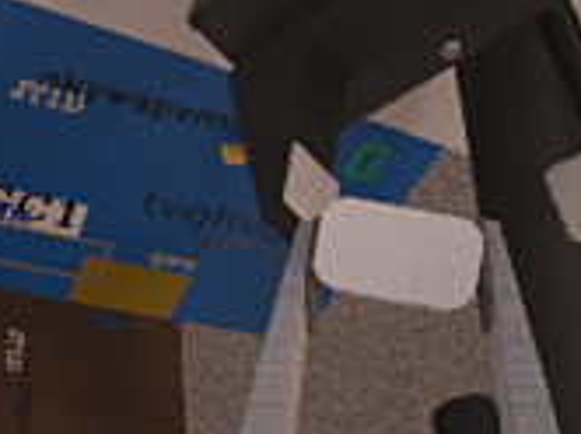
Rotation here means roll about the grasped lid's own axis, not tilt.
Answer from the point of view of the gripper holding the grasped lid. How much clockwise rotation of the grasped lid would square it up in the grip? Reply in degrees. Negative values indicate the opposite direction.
-10.4
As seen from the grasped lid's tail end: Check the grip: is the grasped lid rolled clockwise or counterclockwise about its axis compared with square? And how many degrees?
10.4° clockwise
